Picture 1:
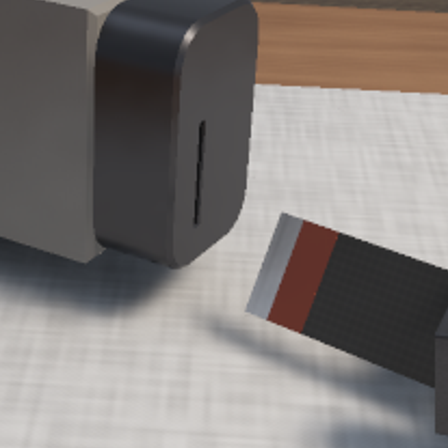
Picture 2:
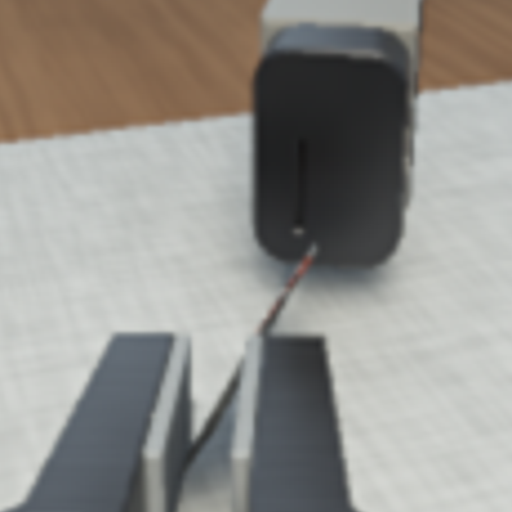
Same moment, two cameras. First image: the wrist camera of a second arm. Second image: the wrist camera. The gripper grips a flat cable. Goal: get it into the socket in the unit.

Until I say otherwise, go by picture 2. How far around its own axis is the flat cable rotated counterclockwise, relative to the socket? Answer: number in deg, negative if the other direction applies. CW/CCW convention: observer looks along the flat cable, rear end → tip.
-30

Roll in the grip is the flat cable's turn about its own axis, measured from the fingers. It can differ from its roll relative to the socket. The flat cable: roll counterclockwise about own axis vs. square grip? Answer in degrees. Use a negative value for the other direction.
-30

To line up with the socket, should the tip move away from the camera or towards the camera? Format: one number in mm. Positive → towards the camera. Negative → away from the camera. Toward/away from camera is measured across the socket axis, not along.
11.0

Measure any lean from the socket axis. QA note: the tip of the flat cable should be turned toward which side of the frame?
Left
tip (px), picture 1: (263, 262)
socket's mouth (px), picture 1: (199, 175)
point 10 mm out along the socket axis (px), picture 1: (259, 191)
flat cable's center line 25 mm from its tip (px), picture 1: (411, 317)
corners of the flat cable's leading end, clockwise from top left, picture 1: (281, 212), (283, 212), (246, 311), (244, 310)
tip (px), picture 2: (291, 281)
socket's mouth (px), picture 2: (299, 187)
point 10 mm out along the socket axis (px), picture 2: (292, 213)
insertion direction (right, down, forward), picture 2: [0.11, -0.47, 0.88]
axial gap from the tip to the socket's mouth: 11.6 mm
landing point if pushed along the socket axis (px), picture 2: (299, 248)
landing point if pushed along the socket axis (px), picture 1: (196, 242)
